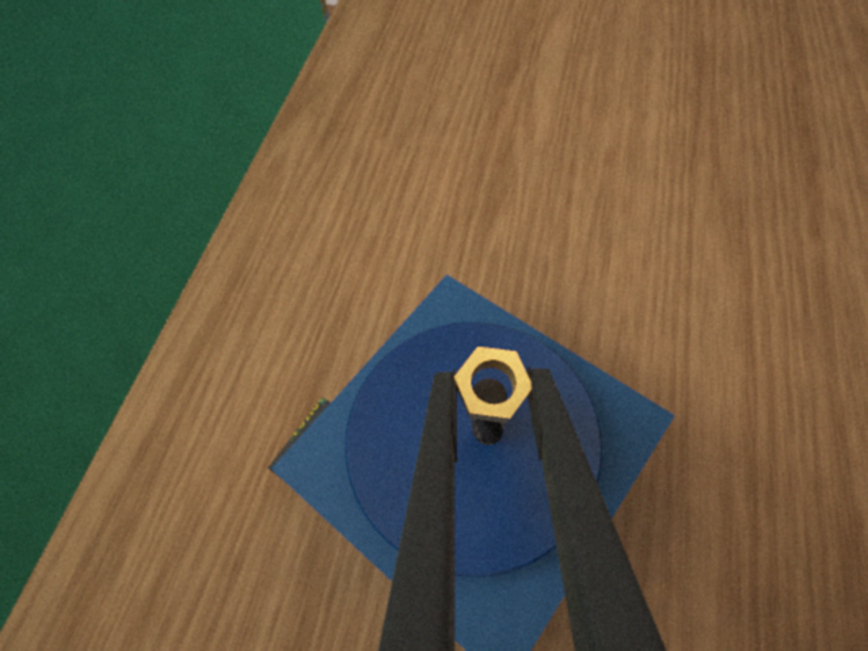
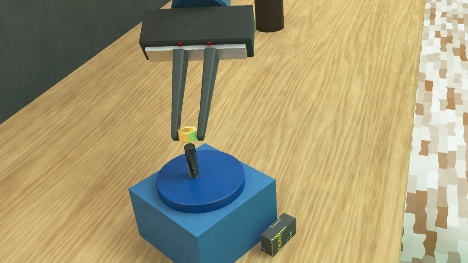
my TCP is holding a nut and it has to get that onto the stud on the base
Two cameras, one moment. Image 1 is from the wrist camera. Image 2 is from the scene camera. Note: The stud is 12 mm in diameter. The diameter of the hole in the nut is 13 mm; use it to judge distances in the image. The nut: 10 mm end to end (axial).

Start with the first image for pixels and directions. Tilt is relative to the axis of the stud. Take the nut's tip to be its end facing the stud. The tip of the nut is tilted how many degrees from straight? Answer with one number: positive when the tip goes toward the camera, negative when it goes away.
-9°
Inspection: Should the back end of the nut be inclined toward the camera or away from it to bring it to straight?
The back end should be inclined 9° away from the camera.
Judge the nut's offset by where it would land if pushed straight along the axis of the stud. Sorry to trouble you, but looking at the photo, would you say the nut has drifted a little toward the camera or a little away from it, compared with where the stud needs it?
toward
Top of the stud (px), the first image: [488, 395]
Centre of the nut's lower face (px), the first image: [491, 388]
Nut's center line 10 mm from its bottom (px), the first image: [493, 381]
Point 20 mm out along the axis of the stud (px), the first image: [489, 370]
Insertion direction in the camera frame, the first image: [0.09, 0.47, 0.88]
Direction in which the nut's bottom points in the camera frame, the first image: [0.04, 0.31, 0.95]
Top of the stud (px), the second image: [189, 146]
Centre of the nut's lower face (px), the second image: [188, 138]
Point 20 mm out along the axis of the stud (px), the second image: [187, 130]
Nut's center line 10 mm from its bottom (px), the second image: [186, 130]
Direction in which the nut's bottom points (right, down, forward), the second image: [0.11, 0.92, 0.38]
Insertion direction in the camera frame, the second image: [0.08, 0.84, 0.53]
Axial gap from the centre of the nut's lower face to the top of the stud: 8.3 mm
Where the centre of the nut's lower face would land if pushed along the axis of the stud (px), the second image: [189, 145]
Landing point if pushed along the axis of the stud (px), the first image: [490, 398]
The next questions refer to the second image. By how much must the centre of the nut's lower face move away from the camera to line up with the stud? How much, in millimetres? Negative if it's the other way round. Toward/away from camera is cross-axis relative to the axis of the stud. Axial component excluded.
-1.2
